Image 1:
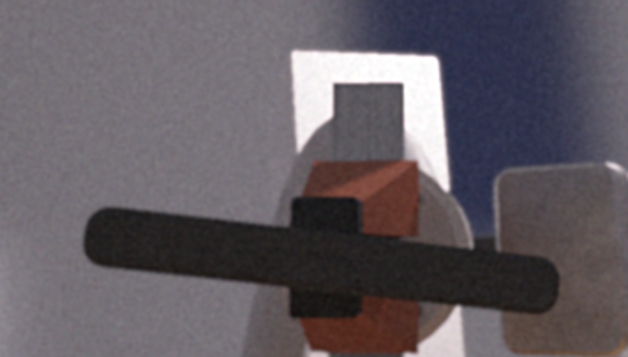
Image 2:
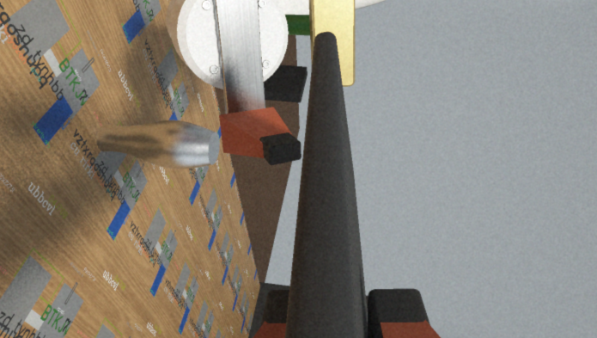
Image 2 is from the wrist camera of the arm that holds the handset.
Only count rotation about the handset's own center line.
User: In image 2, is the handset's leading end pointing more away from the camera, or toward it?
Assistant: away
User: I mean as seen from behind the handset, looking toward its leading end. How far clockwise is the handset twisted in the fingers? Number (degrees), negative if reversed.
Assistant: -6.5
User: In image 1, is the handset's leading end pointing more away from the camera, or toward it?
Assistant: toward
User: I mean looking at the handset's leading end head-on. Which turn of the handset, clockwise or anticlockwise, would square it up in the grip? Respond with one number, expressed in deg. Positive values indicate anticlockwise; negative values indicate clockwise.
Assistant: 6.5
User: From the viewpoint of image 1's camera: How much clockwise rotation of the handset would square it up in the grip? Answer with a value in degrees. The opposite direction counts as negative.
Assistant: -6.5
